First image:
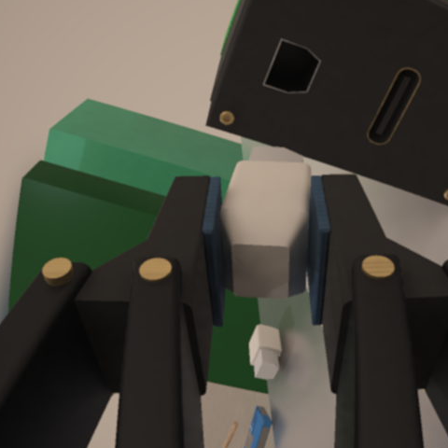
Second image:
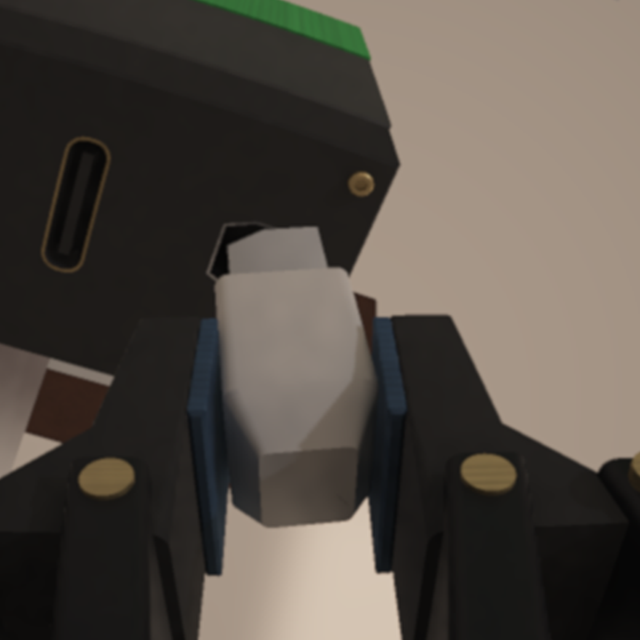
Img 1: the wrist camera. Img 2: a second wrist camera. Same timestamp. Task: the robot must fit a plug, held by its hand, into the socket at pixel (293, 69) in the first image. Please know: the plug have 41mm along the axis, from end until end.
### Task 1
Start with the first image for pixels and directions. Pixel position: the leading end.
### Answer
(278, 173)
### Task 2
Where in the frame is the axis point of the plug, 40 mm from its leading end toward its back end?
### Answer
(261, 268)
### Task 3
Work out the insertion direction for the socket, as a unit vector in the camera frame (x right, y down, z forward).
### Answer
[-0.02, -0.60, 0.80]
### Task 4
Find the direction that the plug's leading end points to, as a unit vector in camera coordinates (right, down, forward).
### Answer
[0.09, -0.52, 0.85]
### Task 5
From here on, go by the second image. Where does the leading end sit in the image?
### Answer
(273, 271)
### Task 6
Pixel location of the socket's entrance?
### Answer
(249, 259)
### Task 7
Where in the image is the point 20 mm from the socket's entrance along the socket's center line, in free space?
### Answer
(244, 315)
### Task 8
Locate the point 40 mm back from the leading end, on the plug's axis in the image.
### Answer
(307, 481)
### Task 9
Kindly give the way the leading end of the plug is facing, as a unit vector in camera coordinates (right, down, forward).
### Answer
[-0.12, -0.67, 0.74]
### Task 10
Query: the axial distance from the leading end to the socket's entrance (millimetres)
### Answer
33.9 mm
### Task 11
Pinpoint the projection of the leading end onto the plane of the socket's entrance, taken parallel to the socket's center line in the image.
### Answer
(276, 181)
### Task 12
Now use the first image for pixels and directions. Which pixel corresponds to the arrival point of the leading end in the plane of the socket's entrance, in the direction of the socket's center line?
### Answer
(275, 116)
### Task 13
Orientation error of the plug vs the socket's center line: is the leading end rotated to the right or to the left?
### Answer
Right
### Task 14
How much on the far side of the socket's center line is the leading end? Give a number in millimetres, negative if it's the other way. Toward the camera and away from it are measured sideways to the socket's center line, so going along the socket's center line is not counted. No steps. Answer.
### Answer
+14.9
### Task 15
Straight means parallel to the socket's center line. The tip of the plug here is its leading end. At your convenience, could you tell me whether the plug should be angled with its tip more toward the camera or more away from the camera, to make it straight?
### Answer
Toward
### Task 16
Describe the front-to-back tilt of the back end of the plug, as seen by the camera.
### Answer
Leaning toward the camera
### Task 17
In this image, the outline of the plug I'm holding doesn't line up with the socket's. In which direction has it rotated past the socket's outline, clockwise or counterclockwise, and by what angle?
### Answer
Counterclockwise, 21°.
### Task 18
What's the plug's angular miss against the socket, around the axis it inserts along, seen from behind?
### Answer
21 degrees counterclockwise
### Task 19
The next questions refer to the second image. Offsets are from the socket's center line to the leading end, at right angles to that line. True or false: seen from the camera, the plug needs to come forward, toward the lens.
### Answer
False
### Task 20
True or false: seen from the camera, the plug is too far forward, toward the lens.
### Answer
True
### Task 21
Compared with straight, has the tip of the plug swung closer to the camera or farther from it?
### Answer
closer
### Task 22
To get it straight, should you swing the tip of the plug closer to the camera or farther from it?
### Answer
farther
